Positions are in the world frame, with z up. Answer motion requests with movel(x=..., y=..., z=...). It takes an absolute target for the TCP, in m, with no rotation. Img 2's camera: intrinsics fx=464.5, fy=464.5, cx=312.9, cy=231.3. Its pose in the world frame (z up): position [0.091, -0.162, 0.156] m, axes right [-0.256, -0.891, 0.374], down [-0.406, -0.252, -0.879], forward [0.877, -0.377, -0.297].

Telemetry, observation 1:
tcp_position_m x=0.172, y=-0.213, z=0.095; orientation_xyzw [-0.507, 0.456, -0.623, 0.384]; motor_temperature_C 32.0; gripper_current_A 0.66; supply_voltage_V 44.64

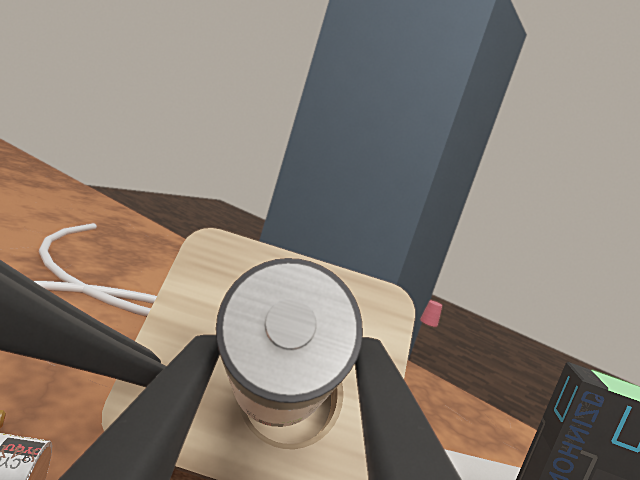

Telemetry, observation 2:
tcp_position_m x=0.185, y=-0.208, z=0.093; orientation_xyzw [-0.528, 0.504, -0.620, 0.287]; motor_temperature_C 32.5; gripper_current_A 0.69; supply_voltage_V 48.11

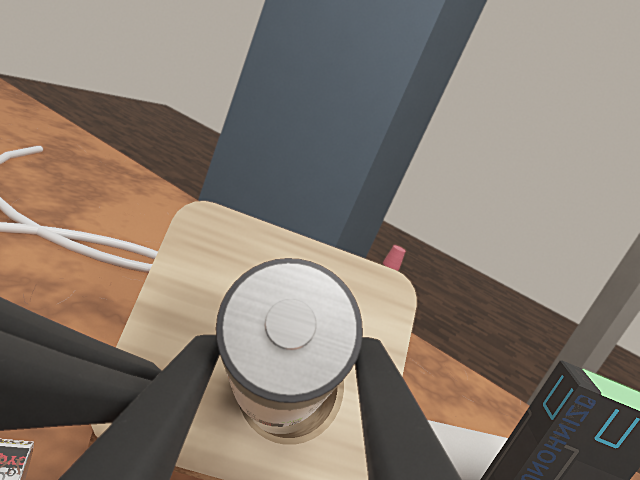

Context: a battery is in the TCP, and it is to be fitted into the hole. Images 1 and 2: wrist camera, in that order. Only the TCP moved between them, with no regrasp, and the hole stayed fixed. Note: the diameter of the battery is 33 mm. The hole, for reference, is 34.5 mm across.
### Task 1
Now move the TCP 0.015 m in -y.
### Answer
movel(x=0.185, y=-0.223, z=0.093)
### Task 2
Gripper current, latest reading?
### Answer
0.69 A
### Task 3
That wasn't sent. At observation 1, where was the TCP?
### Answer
x=0.172, y=-0.213, z=0.095
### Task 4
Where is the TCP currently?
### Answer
x=0.185, y=-0.208, z=0.093
